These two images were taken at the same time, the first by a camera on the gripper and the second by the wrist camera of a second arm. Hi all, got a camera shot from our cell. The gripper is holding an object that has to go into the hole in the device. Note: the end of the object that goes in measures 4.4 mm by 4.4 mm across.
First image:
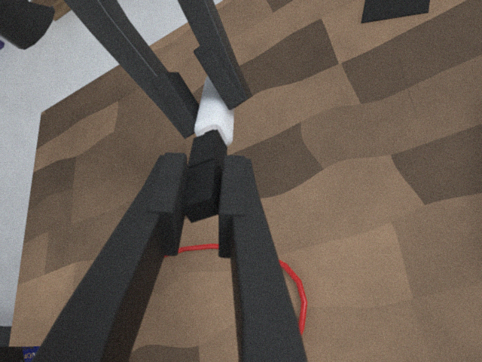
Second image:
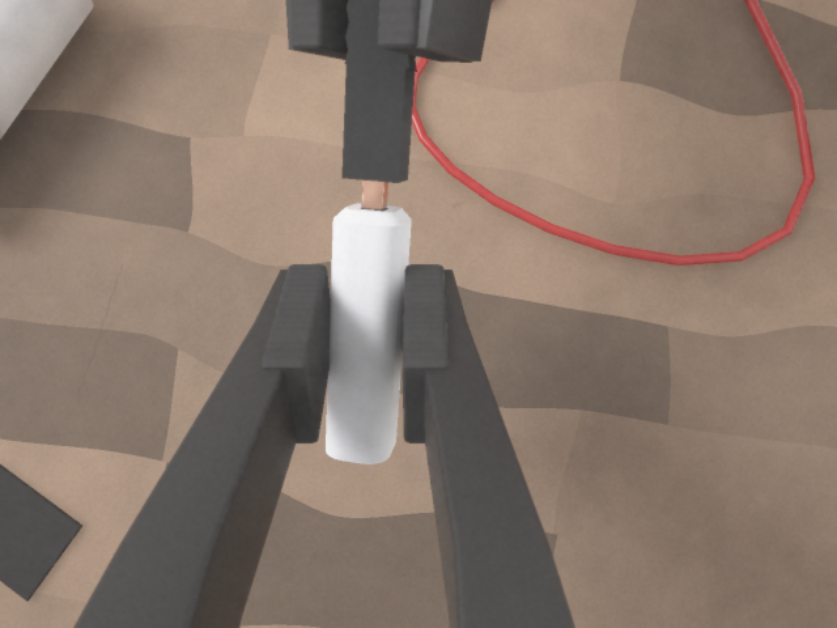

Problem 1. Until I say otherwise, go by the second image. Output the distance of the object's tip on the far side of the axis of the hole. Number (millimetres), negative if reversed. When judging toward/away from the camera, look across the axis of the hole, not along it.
0.0
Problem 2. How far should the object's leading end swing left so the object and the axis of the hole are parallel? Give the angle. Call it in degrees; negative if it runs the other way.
0
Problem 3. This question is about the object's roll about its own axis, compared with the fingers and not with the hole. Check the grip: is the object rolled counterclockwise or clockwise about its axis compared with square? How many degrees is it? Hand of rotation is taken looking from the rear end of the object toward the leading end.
26° counterclockwise
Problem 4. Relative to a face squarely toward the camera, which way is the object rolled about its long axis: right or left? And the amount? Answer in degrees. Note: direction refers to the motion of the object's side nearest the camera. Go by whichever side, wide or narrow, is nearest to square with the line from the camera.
Can't tell exactly from this view: somewhere between 34° left and 5° left. A closer look or another angle would help.
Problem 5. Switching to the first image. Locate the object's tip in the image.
(211, 135)
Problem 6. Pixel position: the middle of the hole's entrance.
(211, 135)
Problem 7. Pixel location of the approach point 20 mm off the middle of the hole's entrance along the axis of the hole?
(207, 162)
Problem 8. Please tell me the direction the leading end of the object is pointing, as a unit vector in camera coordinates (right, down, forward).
[0.01, -0.62, 0.78]
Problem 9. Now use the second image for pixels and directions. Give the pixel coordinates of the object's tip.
(374, 207)
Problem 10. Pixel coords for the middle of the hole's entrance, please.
(374, 208)
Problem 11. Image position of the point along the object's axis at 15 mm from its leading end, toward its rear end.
(378, 130)
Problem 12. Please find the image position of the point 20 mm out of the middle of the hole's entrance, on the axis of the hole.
(380, 104)
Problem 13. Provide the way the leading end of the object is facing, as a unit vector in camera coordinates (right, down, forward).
[-0.07, 0.96, 0.28]
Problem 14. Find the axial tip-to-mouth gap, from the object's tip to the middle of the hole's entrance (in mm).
0.1
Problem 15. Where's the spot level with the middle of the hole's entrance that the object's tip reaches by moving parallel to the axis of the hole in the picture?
(374, 208)
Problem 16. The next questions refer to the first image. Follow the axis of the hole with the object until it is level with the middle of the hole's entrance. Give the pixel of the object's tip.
(211, 135)
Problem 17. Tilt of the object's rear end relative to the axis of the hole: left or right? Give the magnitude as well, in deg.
0°
